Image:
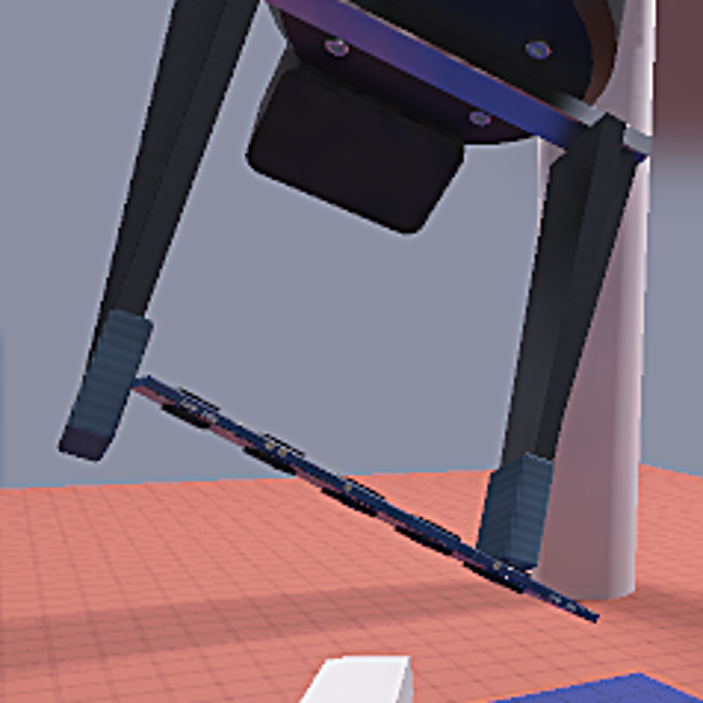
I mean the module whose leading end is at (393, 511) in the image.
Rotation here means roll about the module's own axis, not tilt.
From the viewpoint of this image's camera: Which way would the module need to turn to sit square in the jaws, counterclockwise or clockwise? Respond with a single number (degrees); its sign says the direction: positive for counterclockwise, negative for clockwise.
+10
